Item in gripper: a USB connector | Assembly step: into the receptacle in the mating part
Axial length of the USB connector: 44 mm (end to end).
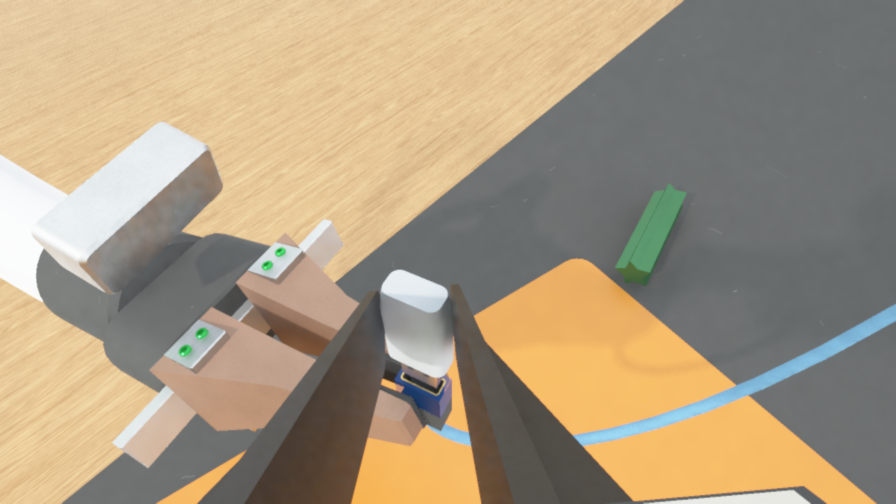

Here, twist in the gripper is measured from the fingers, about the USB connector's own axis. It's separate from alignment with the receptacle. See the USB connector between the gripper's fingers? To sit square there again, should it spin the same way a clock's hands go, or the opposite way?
It should spin the opposite way to a clock's hands, by 32°.

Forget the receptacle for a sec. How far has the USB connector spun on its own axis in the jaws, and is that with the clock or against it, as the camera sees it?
32 degrees with the clock
